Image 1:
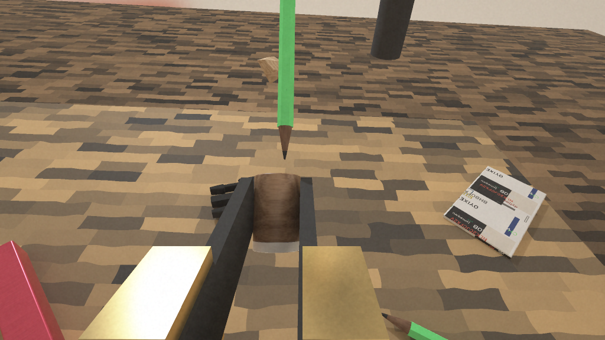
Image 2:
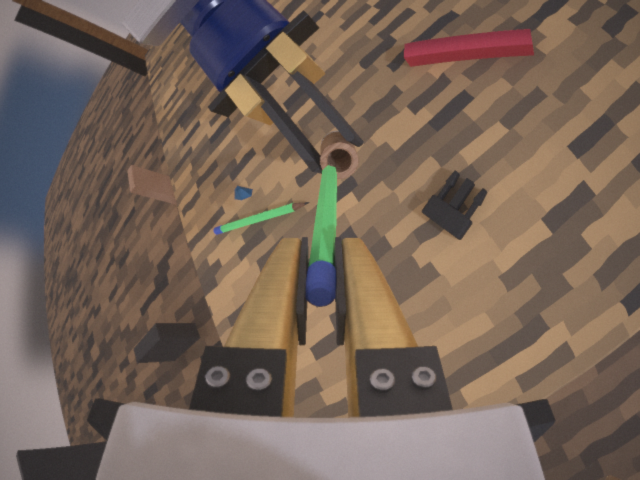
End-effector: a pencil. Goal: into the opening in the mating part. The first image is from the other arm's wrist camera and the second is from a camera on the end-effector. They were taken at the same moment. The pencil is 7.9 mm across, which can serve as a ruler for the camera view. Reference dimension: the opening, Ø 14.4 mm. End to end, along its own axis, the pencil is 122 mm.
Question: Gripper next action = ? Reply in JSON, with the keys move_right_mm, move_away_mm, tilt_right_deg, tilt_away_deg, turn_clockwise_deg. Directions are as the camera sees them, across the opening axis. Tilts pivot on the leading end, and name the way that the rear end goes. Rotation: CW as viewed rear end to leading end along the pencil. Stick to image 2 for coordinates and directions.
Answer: {"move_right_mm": 5.4, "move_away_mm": 1.2, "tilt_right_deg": 2, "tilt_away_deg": 2, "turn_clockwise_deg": 0}
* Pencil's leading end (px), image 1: (284, 159)
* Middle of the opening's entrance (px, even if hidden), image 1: (277, 176)
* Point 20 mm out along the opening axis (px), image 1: (278, 136)
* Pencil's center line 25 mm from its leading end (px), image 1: (285, 108)
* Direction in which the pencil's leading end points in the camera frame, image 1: [-0.01, 0.99, -0.11]
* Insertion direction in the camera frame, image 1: [0.00, 0.99, -0.16]
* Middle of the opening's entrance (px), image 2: (339, 161)
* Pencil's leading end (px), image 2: (330, 164)
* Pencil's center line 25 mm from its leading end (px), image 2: (329, 177)
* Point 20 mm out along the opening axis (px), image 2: (341, 172)
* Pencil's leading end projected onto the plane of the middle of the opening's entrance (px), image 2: (330, 160)
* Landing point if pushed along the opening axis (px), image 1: (284, 175)
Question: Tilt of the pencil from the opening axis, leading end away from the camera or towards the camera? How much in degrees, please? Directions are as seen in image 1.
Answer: 2.8 degrees away
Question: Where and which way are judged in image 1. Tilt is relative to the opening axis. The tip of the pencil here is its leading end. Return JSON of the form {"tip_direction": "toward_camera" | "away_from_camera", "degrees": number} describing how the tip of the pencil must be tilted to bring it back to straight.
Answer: {"tip_direction": "toward_camera", "degrees": 2.8}
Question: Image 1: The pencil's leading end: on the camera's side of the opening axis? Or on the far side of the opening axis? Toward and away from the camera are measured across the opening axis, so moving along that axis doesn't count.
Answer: Camera's side
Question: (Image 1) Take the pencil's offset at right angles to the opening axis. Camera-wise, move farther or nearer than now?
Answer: Farther
